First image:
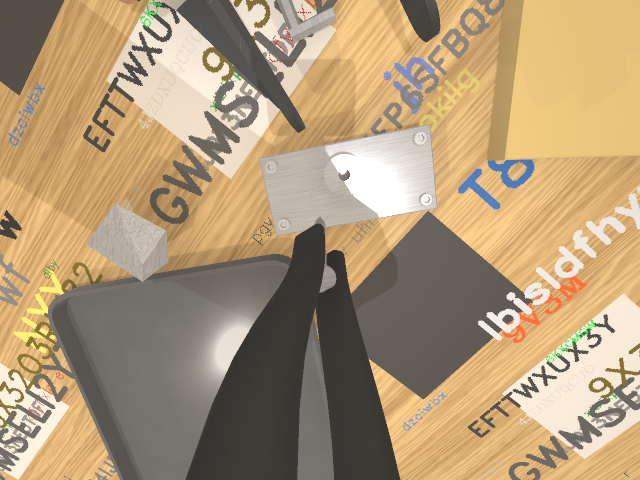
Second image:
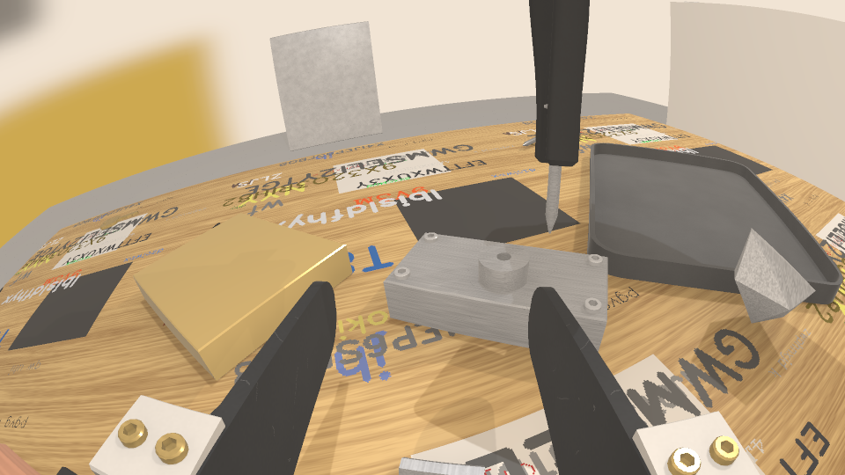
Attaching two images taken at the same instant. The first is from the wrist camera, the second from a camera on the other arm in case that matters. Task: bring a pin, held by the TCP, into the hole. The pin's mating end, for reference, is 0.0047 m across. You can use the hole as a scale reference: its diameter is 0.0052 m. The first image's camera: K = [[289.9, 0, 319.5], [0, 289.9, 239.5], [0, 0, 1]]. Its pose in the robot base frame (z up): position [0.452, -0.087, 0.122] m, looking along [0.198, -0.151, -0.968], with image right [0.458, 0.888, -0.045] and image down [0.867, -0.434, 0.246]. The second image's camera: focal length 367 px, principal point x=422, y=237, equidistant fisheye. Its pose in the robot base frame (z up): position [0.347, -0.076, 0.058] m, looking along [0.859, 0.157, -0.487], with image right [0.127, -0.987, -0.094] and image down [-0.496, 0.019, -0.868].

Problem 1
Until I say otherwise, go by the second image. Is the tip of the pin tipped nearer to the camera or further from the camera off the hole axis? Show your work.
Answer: If it were straight, the pin would be seen about 61° from end-on
It's seen about 76° from end-on
Its tail end leans 76 - 61 = 15° further from the camera, so its tip points nearer to the camera
So: Nearer
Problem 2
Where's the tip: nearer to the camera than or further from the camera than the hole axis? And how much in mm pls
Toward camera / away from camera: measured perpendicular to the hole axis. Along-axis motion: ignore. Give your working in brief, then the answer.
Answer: Tip at x=549, y=233, hole at x=503, y=256
Gap along the axis ≈ 2.4 mm
Pushed straight in, it lands at x=549, y=239
Its miss has a component of 20.2 px further from the camera
Scale that way ≈ 1.4 px/mm
Offset = 20.2 / 1.4 = 14.4 mm
So: 14.4 mm further
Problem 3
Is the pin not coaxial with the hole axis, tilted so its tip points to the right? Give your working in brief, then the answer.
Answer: Tip at x=549, y=233
20 mm back along its center line: x=554, y=181
If it were straight, that would be at x=553, y=184
The difference has a component of 2.0 px to the right
At about 2.7 px/mm, that's 2.0 / 2.7 = 0.7 mm
Its tail end leans asin(0.7 / 20) = 2° that way, so its tip points to the left
So: No
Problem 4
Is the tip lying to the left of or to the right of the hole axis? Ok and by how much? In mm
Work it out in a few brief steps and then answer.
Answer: Tip at x=549, y=233, hole at x=503, y=256
Gap along the axis ≈ 2.4 mm
Pushed straight in, it lands at x=549, y=239
Its miss has a component of 44.1 px to the right
Scale that way ≈ 2.68 px/mm
Offset = 44.1 / 2.68 = 16.5 mm
So: 16.5 mm right
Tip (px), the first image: x=319, y=217
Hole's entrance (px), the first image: x=344, y=174
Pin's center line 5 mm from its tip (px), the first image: x=319, y=221
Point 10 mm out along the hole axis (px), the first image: x=345, y=175
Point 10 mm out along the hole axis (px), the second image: x=504, y=231
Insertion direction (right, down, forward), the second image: [0.09, 0.87, 0.49]
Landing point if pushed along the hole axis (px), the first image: x=320, y=216
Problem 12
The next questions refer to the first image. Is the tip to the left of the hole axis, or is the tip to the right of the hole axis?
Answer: Left
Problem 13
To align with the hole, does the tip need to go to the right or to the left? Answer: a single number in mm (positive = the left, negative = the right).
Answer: -11.0
